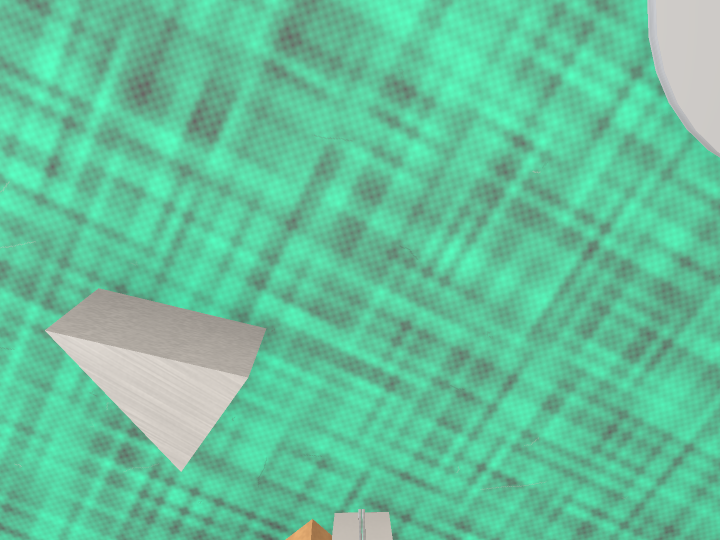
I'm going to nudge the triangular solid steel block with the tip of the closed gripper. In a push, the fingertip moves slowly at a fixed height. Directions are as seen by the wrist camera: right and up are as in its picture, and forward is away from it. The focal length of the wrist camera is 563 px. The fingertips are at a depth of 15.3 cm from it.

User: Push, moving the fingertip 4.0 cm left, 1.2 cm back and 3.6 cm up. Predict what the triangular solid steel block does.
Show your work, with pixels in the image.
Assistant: The push goes from [362, 527] to [202, 405].
In the image, it goes mostly left.
The center of mass is at [177, 367]. Projected to the push's height, it's at [168, 381].
The push's line passes through the center of mass.
Pushing left, through the center of mass, slides it with almost no turn.
Answer: It slides along with almost no turn.

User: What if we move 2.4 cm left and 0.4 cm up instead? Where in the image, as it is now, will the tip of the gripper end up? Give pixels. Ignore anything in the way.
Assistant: [272, 512]
